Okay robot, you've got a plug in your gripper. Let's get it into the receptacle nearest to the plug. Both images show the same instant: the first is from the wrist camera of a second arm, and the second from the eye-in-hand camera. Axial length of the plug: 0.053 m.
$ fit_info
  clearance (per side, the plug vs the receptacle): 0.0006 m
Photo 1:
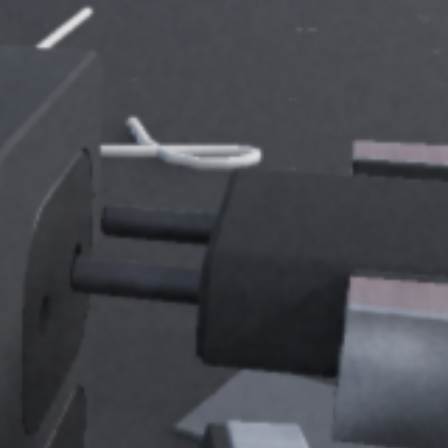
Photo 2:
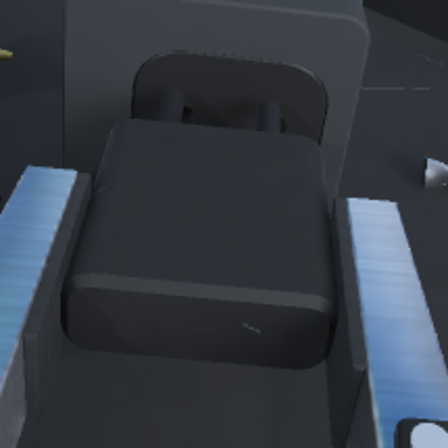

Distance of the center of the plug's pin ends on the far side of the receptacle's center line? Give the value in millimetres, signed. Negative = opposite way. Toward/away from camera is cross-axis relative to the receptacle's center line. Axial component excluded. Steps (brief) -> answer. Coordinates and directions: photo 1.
Photo 1: tip at [88, 245], receptacle at [61, 287]
Photo 2: tip at [221, 103], receptacle at [227, 121]
Let g be the gap along the axis, d the offset away from photo 1's camera, and s the offset downward in photo 1
s ≈ -5.9 mm
In photo 1 it looks 2.9 mm out along the axis: 0.98 g + 0.2 d = 2.9
In photo 2 it looks -1.5 mm across the axis (right is positive): 0.91 d - 0.42 s = -1.5
Solving: g = 3.9 mm, d = -4.4 mm
Answer: -4.4

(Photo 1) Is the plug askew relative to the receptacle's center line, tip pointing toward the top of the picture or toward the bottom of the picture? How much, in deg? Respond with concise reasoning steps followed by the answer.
Tip at [88, 245]
30 mm back along its center line: [322, 267]
If it were straight, that would be at [322, 266]
The difference has a component of 0.6 px toward the bottom of the picture
At about 8.04 px/mm, that's 0.6 / 8.04 = 0.1 mm
Its back end leans asin(0.1 / 30) = 0° that way
Answer: 0 degrees

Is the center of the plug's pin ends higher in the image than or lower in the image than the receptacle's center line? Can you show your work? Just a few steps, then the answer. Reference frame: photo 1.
Tip at [88, 245], receptacle at [61, 287]
Gap along the axis ≈ 3.9 mm
Pushed straight in, it lands at [59, 242]
Its miss has a component of 44.8 px toward the top of the picture
Scale that way ≈ 7.64 px/mm
Offset = 44.8 / 7.64 = 5.9 mm
Answer: Higher
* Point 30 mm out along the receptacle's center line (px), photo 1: [287, 310]
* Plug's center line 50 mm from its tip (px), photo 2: [199, 310]
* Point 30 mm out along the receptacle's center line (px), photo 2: [218, 225]
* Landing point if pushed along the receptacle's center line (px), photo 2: [222, 92]
